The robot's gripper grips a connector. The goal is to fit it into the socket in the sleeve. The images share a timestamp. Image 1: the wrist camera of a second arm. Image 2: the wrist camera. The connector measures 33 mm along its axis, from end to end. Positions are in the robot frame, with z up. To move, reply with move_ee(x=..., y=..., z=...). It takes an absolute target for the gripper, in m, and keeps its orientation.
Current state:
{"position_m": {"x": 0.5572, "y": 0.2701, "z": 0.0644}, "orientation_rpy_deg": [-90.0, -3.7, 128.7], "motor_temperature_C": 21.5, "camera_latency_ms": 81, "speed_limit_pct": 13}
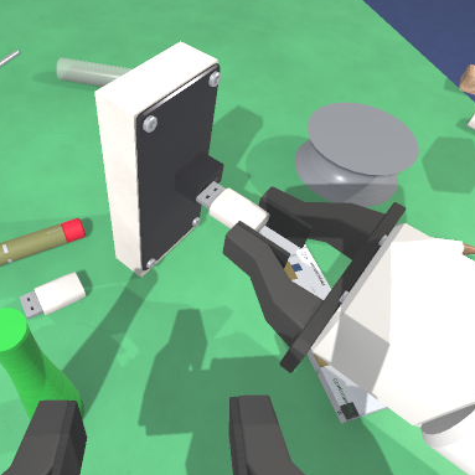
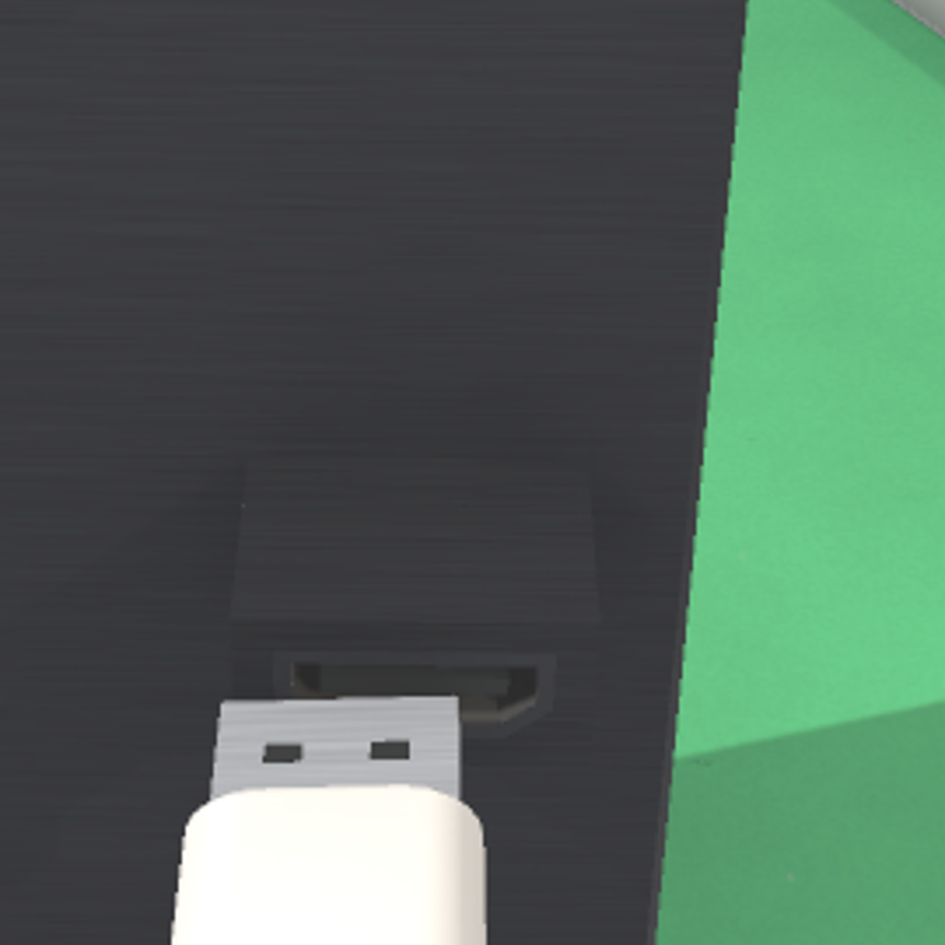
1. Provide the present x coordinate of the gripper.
0.5572 m
